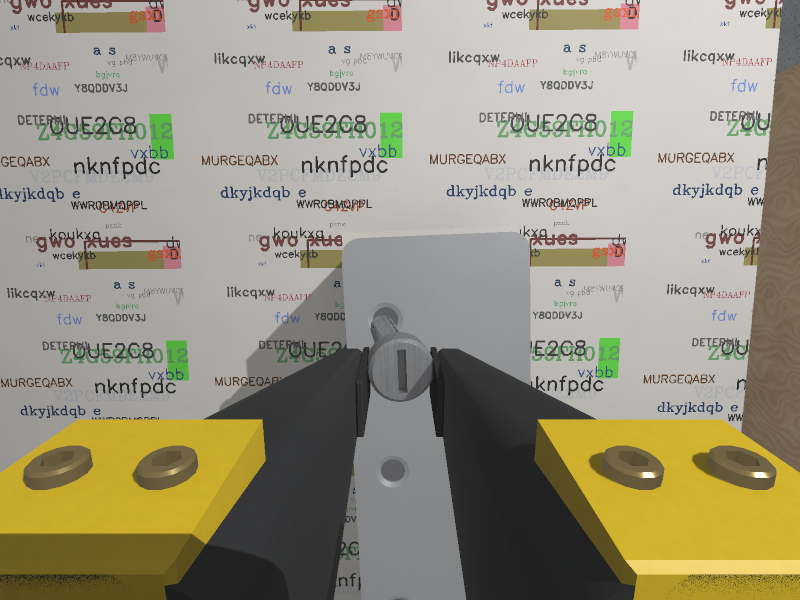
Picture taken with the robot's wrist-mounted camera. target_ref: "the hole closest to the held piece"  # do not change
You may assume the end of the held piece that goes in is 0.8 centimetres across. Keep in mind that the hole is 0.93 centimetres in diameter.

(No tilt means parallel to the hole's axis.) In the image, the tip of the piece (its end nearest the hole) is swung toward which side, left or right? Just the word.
left
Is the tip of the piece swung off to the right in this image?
No.
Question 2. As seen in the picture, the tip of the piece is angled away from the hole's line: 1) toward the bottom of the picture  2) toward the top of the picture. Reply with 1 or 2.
2
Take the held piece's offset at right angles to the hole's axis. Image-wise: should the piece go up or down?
Down
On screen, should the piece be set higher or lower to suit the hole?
lower
